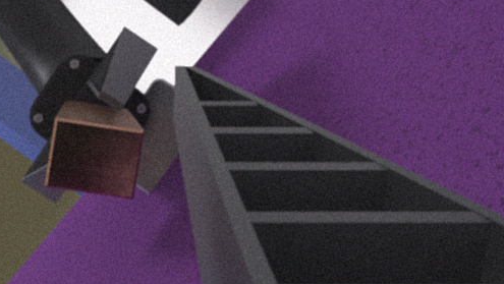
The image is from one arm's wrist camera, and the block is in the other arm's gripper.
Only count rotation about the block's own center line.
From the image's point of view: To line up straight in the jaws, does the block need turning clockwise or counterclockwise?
clockwise
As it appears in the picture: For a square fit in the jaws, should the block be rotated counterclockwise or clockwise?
clockwise
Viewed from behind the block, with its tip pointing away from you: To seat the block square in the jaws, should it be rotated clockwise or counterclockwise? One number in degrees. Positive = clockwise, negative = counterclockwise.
-25
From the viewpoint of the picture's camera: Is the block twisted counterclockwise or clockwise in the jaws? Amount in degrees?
25° counterclockwise
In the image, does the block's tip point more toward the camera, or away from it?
toward
